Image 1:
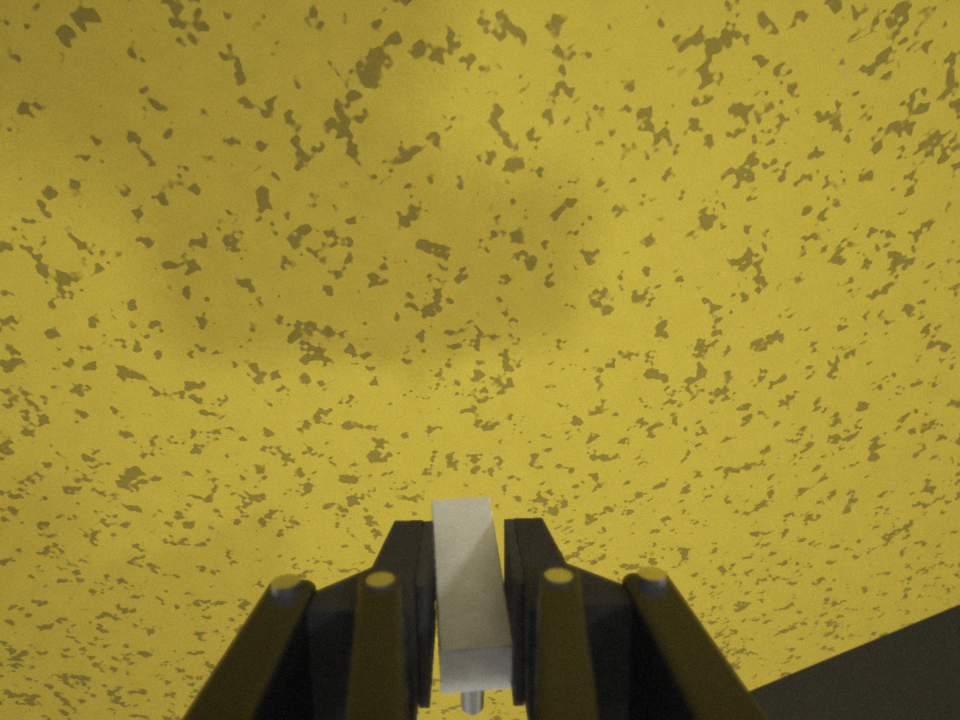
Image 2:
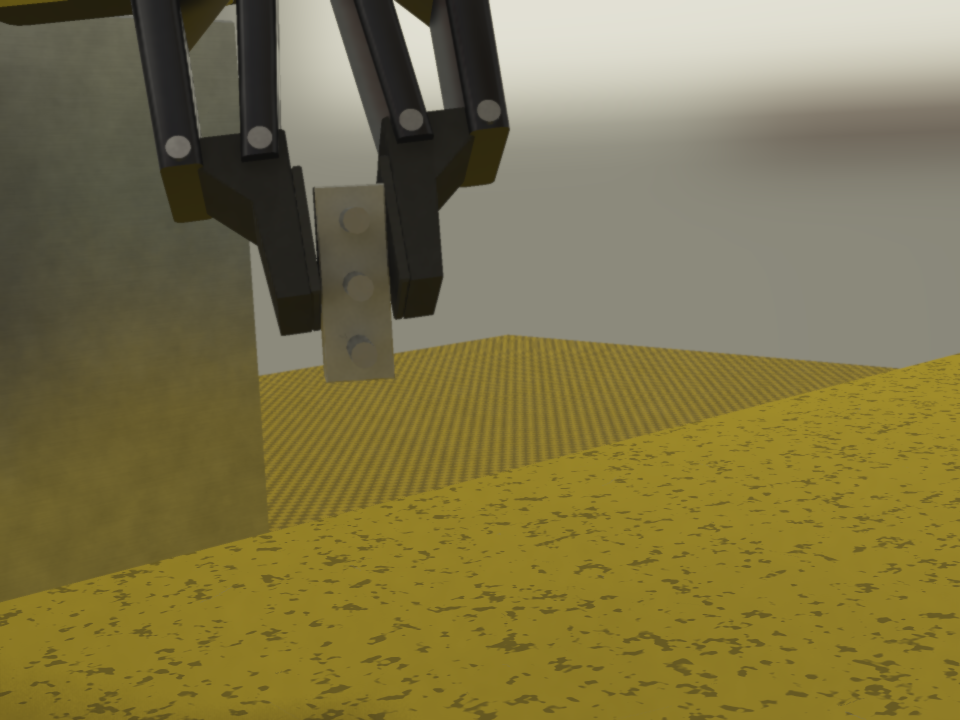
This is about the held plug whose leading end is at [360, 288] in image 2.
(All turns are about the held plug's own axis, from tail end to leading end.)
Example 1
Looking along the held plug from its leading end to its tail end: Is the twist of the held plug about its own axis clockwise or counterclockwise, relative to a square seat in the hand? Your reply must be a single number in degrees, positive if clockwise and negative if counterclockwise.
+4

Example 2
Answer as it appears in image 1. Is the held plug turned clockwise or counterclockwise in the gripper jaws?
Counterclockwise
